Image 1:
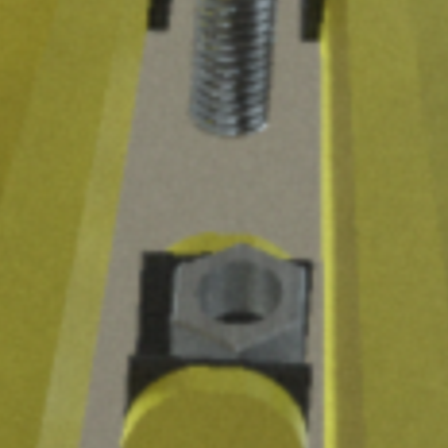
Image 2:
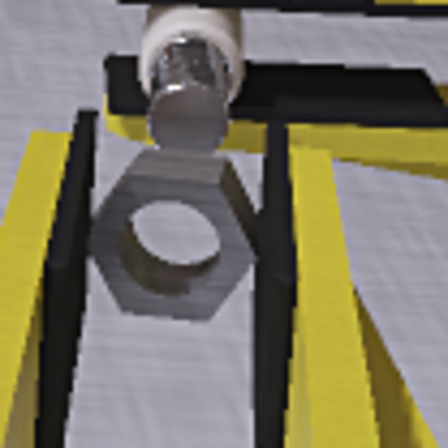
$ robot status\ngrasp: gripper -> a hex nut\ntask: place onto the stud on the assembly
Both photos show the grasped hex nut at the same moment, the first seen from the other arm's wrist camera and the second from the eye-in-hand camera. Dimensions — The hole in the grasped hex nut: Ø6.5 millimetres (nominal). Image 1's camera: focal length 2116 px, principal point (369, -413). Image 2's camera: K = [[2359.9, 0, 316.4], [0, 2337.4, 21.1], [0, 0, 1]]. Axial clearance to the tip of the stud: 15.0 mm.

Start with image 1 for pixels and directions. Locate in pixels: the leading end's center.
(239, 292)
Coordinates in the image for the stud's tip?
(228, 117)
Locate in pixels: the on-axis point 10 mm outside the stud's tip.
(219, 234)
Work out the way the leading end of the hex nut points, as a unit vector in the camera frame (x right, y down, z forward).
[0.03, -0.90, -0.44]
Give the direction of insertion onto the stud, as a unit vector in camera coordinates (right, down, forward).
[0.09, -0.94, -0.32]
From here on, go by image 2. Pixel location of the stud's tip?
(188, 123)
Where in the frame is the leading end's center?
(181, 218)
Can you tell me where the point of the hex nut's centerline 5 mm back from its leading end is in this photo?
(169, 248)
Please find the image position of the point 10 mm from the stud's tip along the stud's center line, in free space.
(185, 167)
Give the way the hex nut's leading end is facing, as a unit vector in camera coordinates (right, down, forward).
[0.09, -0.31, 0.95]
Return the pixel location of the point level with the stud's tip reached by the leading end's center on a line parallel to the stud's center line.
(185, 147)
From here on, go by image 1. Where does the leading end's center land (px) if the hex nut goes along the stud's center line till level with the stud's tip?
(253, 118)
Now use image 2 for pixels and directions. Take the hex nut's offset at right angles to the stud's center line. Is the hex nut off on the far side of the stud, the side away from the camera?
Yes
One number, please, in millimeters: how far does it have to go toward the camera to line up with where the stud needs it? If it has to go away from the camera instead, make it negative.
+1.8 mm
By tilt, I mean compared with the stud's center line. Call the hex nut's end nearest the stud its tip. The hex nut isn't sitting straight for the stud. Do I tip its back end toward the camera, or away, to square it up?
Toward
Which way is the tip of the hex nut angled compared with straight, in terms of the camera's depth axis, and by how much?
Toward the camera, 3.6°
